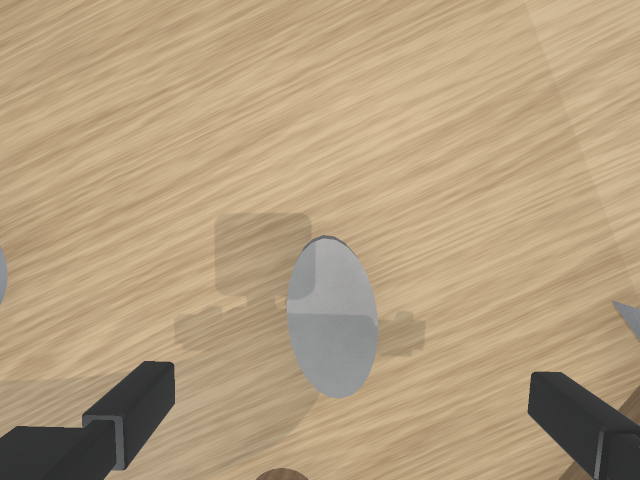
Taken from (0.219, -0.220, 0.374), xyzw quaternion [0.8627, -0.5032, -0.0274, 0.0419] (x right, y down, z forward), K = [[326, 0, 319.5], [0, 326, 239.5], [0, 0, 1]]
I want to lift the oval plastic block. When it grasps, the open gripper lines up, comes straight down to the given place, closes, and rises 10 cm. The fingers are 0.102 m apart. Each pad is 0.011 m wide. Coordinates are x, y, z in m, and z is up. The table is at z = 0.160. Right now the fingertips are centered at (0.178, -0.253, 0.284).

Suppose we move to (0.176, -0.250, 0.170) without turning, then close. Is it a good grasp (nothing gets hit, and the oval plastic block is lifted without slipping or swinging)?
Yes
